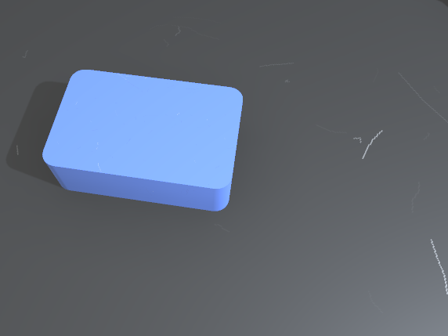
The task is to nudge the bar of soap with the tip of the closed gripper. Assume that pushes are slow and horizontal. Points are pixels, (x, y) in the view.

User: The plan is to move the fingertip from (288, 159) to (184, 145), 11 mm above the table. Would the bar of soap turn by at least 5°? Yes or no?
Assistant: No
